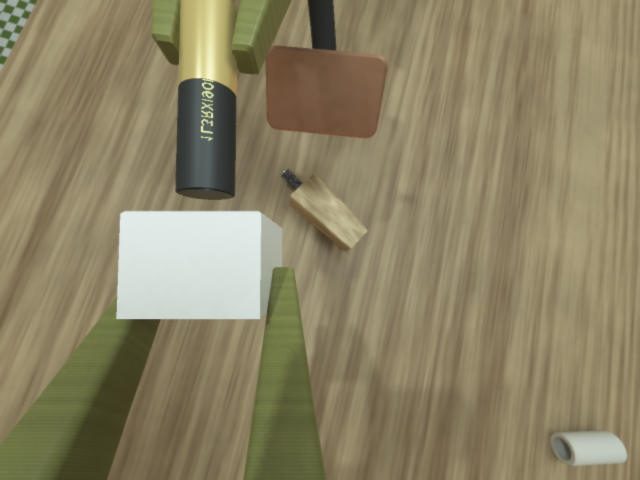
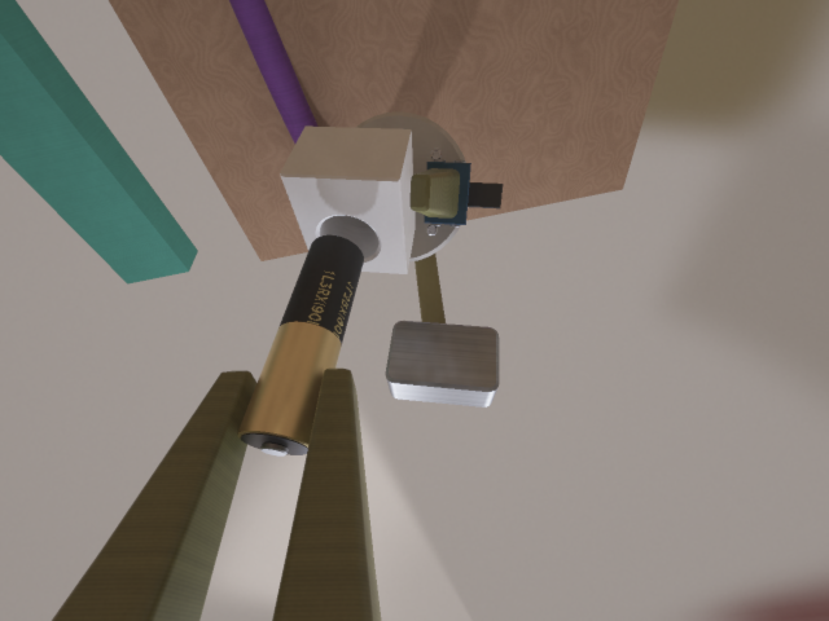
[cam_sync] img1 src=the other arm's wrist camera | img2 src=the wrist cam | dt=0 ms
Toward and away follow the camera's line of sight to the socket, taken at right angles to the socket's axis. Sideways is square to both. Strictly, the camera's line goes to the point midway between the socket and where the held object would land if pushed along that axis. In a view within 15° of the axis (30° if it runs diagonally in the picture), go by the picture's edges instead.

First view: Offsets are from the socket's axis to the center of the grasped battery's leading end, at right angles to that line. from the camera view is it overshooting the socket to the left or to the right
to the left
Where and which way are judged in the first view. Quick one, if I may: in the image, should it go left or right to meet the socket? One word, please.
right
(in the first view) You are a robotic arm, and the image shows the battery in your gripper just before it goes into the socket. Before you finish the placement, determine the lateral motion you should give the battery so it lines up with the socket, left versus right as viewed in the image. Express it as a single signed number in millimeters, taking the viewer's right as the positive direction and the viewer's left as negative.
+0.8 mm
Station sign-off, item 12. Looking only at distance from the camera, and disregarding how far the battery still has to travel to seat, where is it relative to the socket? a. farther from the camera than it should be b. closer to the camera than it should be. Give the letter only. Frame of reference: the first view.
a
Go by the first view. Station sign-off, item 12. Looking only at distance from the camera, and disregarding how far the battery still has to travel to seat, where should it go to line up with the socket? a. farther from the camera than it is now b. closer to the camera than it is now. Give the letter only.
b
